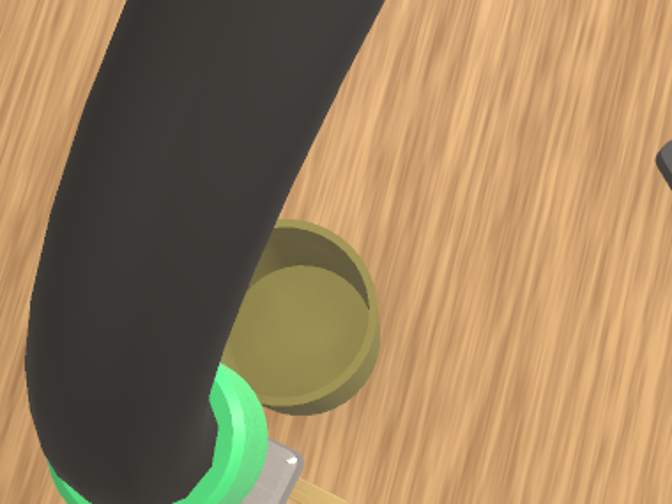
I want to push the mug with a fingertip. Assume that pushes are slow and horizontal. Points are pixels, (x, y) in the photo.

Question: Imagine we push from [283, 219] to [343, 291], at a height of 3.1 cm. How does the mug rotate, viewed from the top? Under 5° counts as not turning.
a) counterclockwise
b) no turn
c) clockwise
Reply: c
